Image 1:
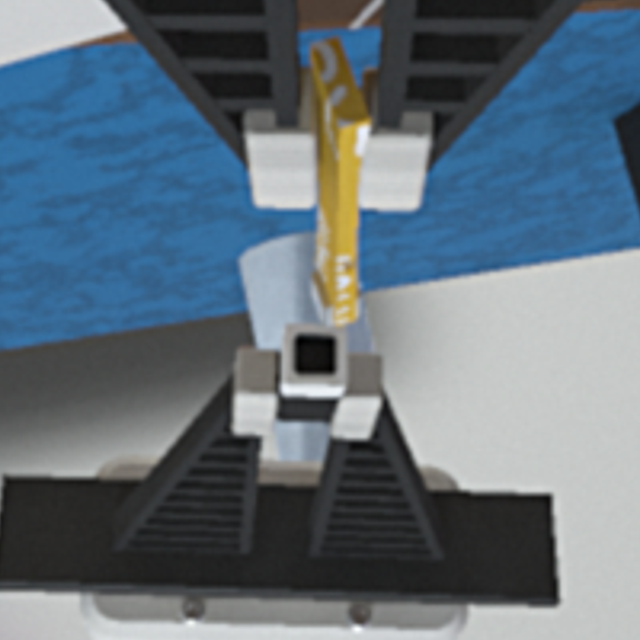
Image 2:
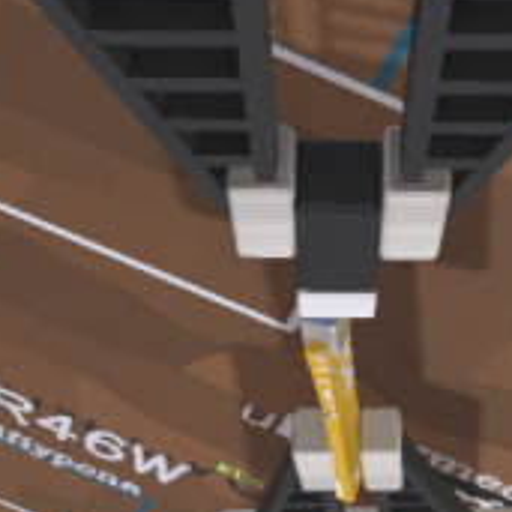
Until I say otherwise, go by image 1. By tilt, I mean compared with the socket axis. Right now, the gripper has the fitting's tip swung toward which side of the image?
Right
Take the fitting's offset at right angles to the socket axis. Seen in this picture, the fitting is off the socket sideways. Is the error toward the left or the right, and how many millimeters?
Toward the right, 0.9 mm
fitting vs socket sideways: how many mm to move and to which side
0.9 mm, left
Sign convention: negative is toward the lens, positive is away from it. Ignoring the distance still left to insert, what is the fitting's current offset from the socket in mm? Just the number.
3.8
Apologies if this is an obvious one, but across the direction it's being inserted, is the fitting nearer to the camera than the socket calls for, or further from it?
further
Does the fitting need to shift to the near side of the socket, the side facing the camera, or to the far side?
near
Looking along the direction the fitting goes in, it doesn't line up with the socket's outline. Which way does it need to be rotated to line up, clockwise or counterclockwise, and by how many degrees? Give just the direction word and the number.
clockwise 19.0
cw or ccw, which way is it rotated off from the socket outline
ccw
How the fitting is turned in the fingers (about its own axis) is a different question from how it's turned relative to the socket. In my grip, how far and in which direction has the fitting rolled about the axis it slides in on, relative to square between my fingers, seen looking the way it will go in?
19.0° counterclockwise
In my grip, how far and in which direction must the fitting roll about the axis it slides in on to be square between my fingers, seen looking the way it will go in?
19.0° clockwise
